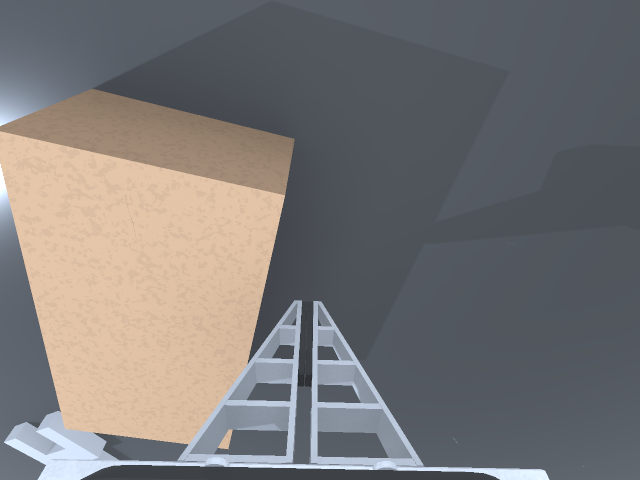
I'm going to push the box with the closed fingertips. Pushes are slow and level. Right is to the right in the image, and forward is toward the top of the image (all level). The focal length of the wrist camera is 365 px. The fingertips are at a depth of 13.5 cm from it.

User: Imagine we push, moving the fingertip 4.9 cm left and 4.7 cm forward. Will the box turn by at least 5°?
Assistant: Yes.
